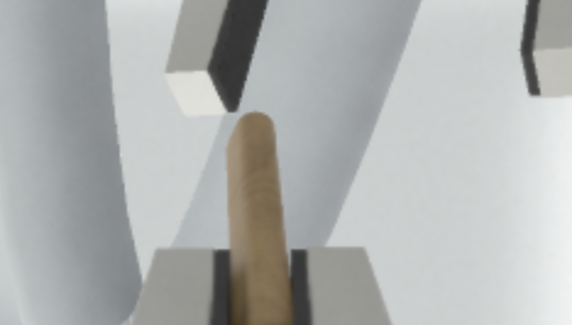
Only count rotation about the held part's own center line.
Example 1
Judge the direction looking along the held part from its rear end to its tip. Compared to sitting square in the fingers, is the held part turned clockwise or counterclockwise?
clockwise

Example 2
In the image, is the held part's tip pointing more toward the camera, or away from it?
away

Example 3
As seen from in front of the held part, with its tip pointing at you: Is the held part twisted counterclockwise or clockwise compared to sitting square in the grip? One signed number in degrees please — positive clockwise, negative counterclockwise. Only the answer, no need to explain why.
-23
